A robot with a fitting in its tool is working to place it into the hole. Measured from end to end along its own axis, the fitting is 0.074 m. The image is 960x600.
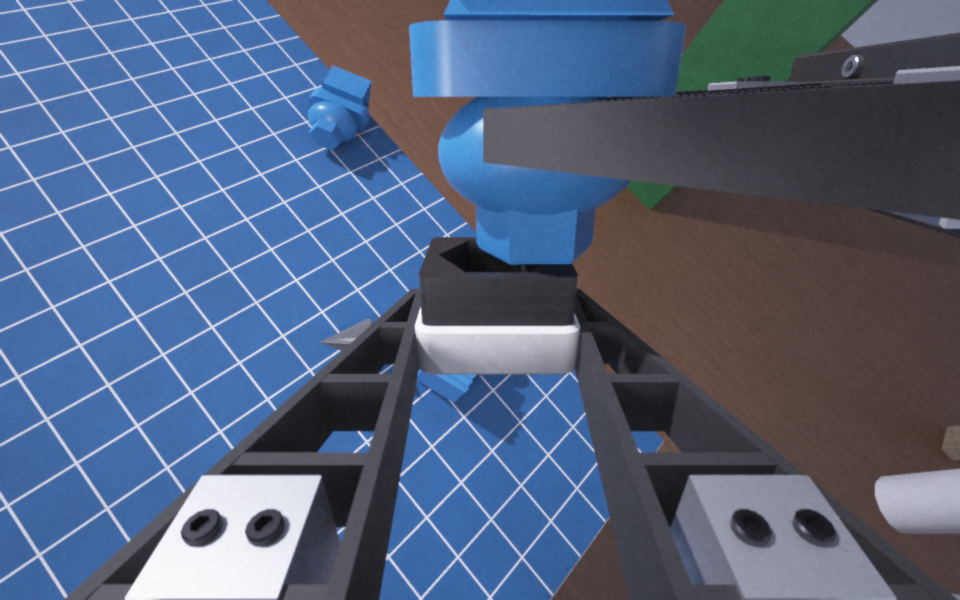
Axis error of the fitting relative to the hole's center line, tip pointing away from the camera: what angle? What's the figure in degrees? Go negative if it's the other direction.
0
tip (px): (534,248)
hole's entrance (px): (496,254)
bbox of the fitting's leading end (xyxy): [482, 234, 586, 264]
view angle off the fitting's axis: 72 degrees
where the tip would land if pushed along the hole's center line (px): (534,255)
